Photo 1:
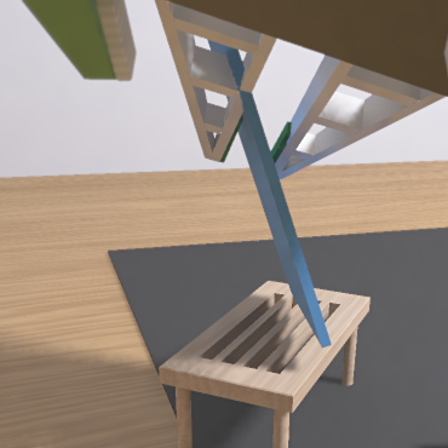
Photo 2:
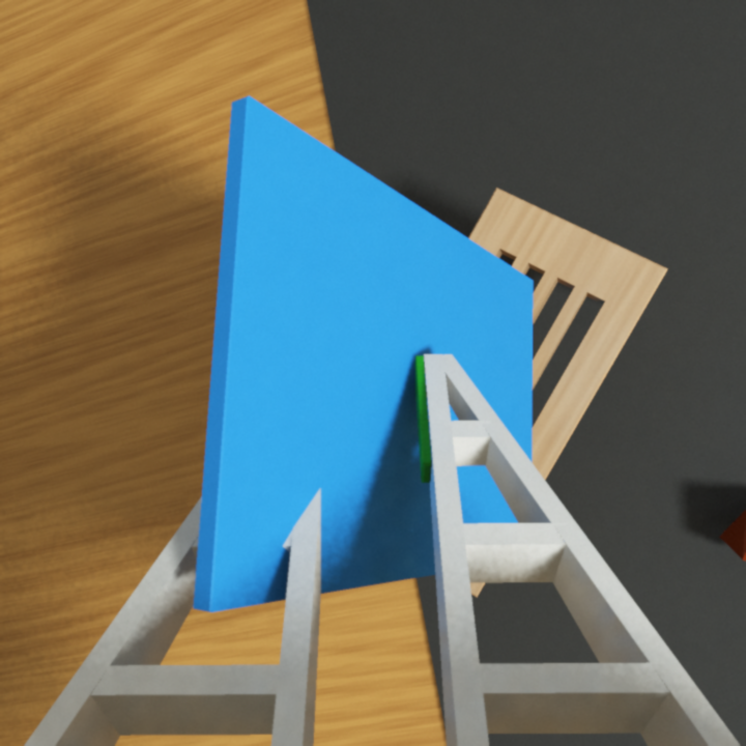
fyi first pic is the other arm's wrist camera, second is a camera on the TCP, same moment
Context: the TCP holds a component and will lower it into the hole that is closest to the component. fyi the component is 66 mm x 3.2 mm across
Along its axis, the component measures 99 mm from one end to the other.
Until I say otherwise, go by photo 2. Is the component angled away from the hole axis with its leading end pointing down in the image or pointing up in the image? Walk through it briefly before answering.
Leading end at (526, 415)
50 mm back along its center line: (418, 388)
If it were straight, that would be at (508, 413)
The difference has a component of 25.8 px up in the image
At about 5.66 px/mm, that's 25.8 / 5.66 = 4.6 mm
Its back end leans asin(4.6 / 50) = 5° that way, so its leading end points down in the image
Final answer: down
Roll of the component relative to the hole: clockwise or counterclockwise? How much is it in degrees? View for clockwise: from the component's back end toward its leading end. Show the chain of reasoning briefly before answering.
Across its leading end, its midline runs from (524, 557) to (527, 281)
Matched to the hole, that would run from (461, 532) to (594, 291)
So it's rolled about 30° counterclockwise
Final answer: counterclockwise, 30°
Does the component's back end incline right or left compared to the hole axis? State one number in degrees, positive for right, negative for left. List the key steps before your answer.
Leading end at (526, 415)
50 mm back along its center line: (418, 388)
If it were straight, that would be at (508, 413)
The difference has a component of 92.0 px left
At about 5.64 px/mm, that's 92.0 / 5.64 = 16.3 mm
Its back end leans asin(16.3 / 50) = 19° that way, so its leading end points right
Final answer: -19
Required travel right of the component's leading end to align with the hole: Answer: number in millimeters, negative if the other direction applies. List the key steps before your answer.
Leading end at (526, 415), hole at (527, 416)
Gap along the axis ≈ 7.1 mm
Pushed straight in, it lands at (527, 415)
Its miss has a component of 0.7 px right
Scale that way ≈ 4.12 px/mm
Offset = 0.7 / 4.12 = 0.2 mm
Final answer: -0.2
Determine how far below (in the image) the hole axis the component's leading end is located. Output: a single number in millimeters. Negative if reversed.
-0.2
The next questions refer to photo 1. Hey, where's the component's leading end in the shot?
(308, 315)
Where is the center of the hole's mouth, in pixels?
(307, 333)
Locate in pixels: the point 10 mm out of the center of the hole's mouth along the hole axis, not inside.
(308, 308)
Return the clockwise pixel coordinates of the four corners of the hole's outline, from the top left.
(329, 302), (340, 304), (279, 374), (265, 371)
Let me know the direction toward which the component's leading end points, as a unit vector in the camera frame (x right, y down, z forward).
[0.30, 0.87, 0.39]
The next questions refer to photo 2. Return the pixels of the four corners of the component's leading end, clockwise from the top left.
(521, 282), (533, 280), (531, 558), (518, 557)
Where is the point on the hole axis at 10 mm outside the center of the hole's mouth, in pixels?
(524, 416)
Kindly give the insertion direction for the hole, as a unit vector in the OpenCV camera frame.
[0.27, 0.07, 0.96]
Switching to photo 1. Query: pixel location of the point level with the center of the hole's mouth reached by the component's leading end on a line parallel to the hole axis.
(307, 333)
